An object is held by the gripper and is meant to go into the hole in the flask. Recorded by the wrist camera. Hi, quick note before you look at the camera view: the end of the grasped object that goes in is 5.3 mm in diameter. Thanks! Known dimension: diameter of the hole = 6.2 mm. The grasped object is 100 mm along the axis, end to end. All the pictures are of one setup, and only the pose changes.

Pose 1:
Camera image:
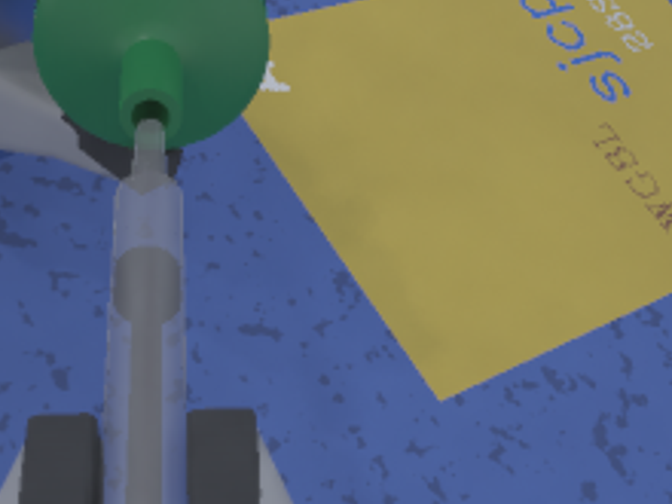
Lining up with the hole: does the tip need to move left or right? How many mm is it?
0 mm
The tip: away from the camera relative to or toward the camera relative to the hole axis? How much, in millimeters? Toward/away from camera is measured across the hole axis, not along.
0 mm
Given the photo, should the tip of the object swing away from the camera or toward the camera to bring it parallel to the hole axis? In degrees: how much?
0 degrees
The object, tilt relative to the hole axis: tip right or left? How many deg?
0 degrees
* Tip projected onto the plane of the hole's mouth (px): (150, 116)
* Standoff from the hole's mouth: 4 mm

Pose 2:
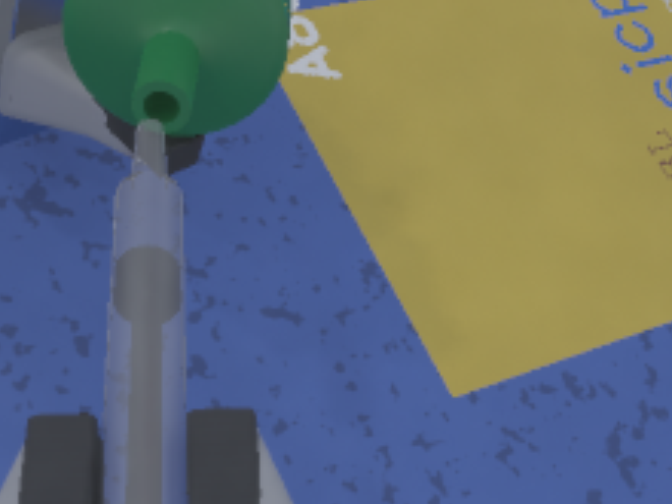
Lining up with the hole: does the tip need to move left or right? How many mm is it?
Right, 1 mm
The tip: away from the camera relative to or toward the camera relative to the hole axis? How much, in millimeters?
Toward, 3 mm
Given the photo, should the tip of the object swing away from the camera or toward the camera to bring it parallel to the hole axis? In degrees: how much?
Toward, 3 degrees
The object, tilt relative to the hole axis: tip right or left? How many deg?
Left, 6 degrees
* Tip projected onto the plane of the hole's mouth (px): (159, 88)
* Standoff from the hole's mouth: 12 mm

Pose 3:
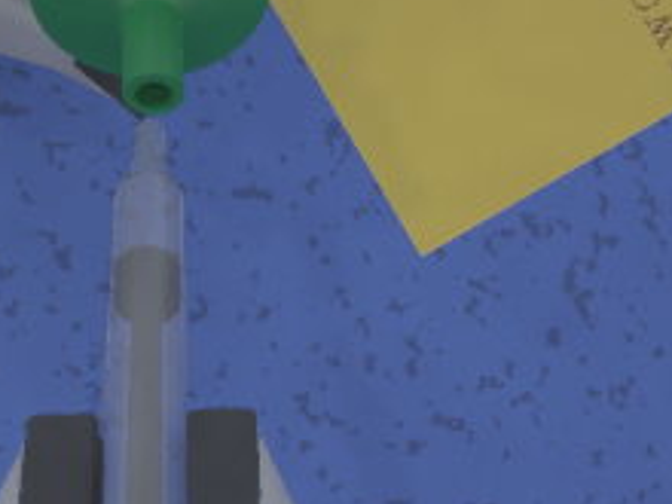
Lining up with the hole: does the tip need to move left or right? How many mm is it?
Right, 1 mm
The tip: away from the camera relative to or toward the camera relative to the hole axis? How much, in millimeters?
Toward, 2 mm
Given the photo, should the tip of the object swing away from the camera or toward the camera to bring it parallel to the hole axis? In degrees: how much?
Toward, 19 degrees
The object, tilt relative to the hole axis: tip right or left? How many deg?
Right, 2 degrees
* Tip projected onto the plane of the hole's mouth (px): (148, 88)
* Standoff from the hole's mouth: 8 mm

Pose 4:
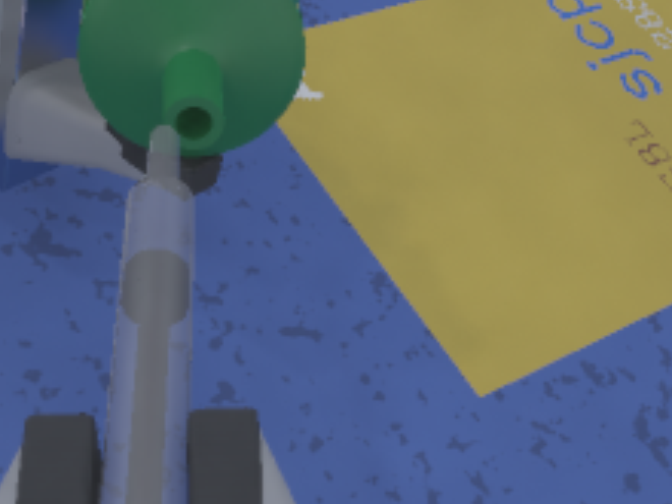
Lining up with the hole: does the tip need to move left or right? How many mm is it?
Right, 5 mm
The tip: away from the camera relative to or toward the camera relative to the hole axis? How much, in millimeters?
Toward, 3 mm
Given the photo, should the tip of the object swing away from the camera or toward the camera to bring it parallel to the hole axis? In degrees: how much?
0 degrees
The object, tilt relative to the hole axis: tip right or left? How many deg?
Right, 1 degree
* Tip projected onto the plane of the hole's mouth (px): (165, 107)
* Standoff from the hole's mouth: 9 mm

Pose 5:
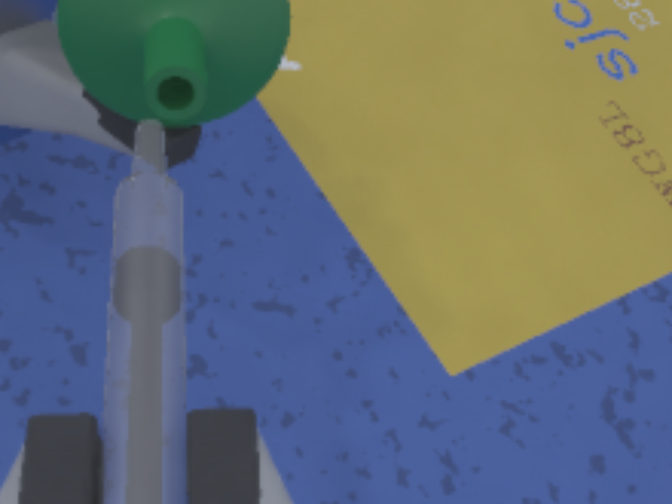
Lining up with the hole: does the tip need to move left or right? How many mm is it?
Right, 4 mm
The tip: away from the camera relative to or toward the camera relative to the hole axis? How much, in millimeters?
Away, 1 mm
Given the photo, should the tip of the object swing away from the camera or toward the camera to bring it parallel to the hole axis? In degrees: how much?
Toward, 1 degree
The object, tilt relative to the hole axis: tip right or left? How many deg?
0 degrees
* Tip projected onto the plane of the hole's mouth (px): (150, 98)
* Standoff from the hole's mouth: 9 mm

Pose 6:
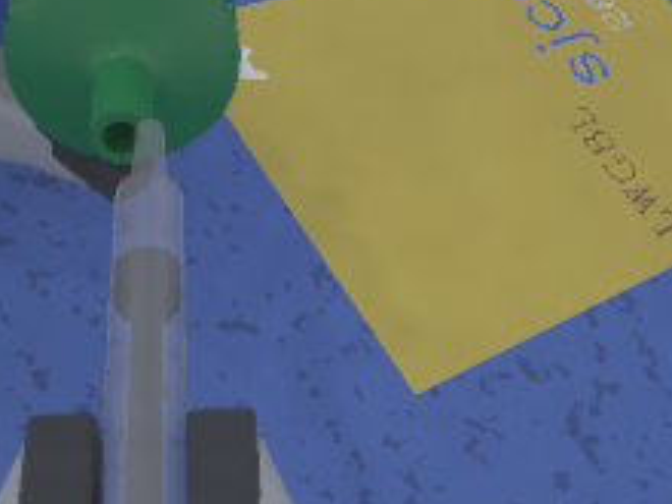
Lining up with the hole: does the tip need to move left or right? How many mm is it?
Left, 5 mm
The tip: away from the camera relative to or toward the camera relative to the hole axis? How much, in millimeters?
Toward, 3 mm
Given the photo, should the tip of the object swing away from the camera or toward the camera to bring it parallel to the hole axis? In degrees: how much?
Toward, 3 degrees
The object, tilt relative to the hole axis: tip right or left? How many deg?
Right, 1 degree
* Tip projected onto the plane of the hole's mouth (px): (150, 121)
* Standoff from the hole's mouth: 2 mm
